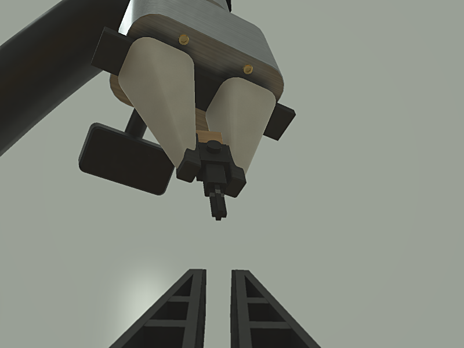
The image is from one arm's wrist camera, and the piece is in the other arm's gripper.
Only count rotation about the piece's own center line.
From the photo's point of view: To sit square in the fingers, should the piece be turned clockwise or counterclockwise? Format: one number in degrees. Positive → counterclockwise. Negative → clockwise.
-17
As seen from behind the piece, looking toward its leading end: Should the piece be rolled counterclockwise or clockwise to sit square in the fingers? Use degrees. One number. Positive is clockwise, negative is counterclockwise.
-17
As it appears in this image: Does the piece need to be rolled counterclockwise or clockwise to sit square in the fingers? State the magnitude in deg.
17° clockwise
